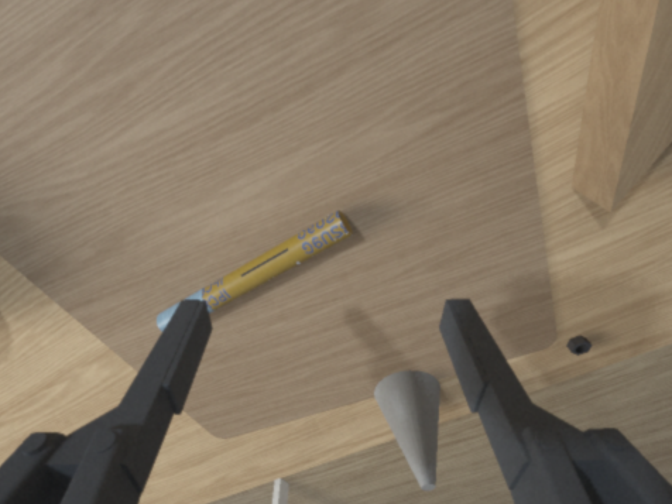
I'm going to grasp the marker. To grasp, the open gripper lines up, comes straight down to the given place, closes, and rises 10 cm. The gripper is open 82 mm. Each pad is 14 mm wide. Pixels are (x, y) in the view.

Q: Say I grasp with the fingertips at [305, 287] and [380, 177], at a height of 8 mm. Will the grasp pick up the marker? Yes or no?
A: No
